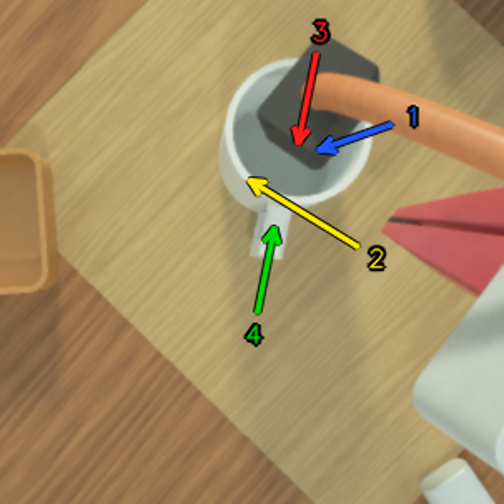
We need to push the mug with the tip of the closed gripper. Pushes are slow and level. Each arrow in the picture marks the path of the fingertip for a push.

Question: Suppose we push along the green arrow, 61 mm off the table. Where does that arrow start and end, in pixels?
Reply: From (257, 311) to (274, 228)

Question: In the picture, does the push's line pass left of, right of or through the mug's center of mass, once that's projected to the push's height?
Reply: Through it

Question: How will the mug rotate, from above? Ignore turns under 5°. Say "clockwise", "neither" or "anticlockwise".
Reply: neither
